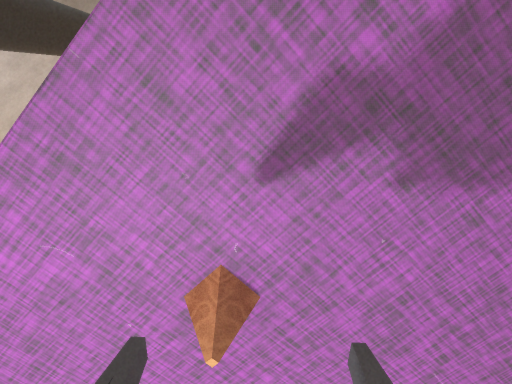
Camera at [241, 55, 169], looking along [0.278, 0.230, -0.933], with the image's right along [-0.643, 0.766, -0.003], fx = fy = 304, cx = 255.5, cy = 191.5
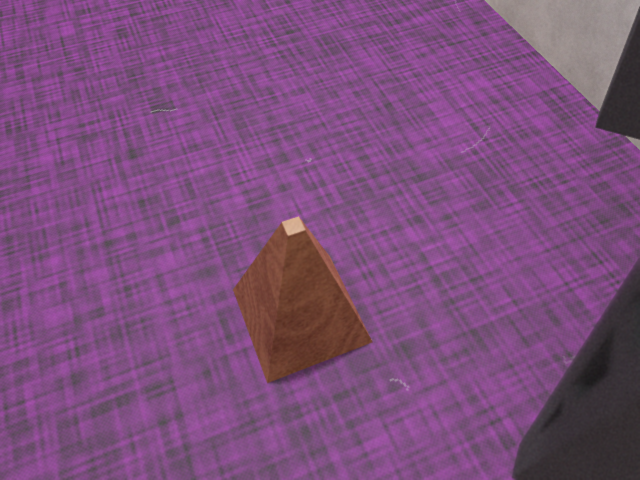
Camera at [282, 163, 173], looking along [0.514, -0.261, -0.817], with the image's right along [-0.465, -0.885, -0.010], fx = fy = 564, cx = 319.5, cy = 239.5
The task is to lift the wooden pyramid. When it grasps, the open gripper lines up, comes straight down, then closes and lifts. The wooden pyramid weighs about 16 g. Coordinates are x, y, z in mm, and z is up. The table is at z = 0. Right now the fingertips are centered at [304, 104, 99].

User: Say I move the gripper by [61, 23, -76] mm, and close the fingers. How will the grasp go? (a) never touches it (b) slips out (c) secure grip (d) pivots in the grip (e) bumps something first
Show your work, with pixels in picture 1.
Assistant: Open fingertips: [165, 319] and [267, 322]
Their height above the table: 23 mm
Way in: clear.
The fingers overlap it by 28 mm from their tips.
Width at the pads: 31 mm
Once gripped, the pads press on it about 25° from head-on.
Weight: about 16 g
Center of mass: [219, 312], 1 mm horizontally from the middle of where it's gripped
The pads can hold that.
Answer: c
